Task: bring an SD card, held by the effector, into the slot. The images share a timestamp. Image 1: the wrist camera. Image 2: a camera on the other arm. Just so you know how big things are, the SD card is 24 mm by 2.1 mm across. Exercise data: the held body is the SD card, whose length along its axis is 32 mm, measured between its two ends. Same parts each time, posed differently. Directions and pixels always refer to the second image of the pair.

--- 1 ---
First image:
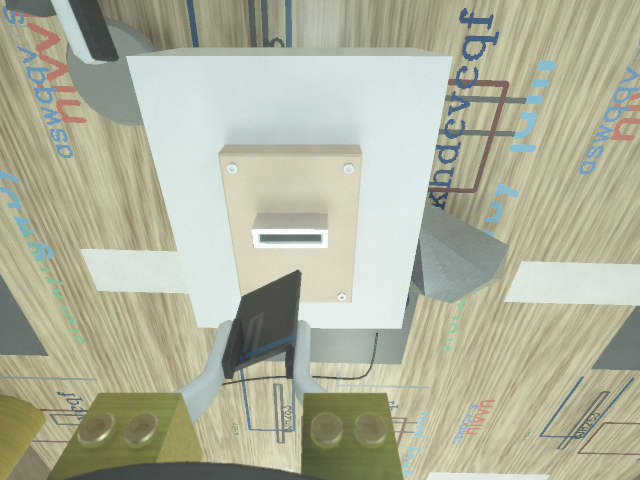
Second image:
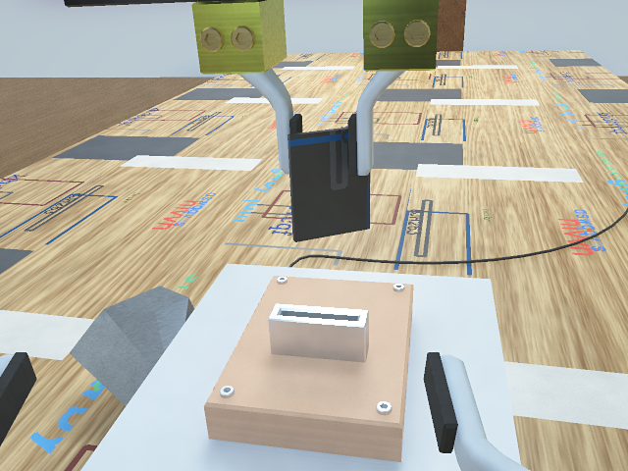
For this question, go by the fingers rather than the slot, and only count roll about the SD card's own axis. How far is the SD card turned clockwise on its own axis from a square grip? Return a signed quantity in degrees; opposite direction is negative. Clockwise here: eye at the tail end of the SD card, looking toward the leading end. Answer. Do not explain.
-31
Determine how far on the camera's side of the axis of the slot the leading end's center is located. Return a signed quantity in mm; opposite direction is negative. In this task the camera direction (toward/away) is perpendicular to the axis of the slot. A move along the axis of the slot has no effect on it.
-0.9
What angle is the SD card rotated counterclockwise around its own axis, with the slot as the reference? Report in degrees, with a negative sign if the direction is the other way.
31
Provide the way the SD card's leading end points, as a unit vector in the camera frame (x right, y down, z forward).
[0.03, 0.91, 0.42]

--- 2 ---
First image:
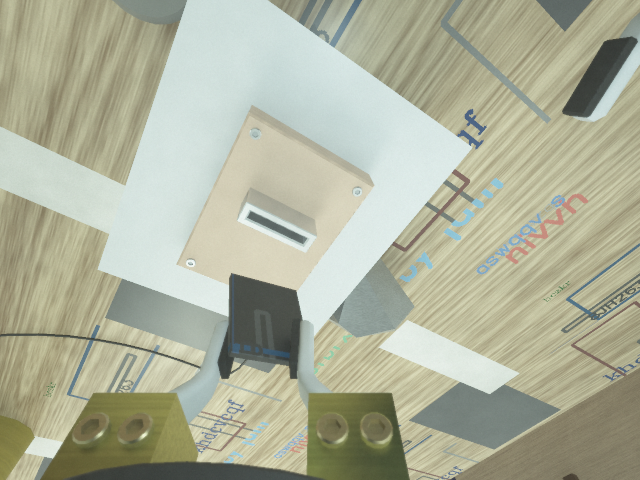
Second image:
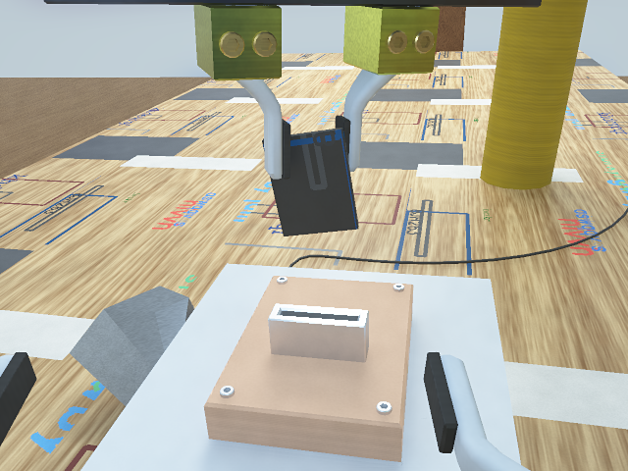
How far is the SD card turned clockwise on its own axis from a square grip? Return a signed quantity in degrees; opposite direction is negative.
28
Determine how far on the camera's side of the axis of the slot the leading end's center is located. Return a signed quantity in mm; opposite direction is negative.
-7.8
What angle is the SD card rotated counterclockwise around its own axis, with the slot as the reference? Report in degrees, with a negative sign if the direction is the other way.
3
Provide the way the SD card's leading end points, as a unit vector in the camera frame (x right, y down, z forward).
[0.18, 0.89, 0.43]
